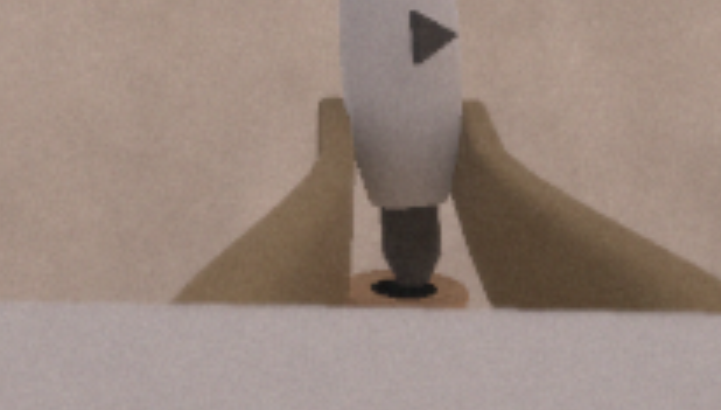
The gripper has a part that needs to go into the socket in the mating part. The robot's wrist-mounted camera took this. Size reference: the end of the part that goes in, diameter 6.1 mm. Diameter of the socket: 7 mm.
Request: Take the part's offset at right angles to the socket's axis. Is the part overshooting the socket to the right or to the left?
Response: right
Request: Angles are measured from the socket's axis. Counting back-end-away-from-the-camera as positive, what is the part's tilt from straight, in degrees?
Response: 7 degrees
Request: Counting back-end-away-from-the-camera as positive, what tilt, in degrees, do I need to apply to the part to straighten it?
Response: -7 degrees
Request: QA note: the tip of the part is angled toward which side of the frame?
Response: Right
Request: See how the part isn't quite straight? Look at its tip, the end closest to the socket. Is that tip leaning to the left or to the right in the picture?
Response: Right
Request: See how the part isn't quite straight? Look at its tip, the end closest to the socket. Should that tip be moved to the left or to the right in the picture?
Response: Left
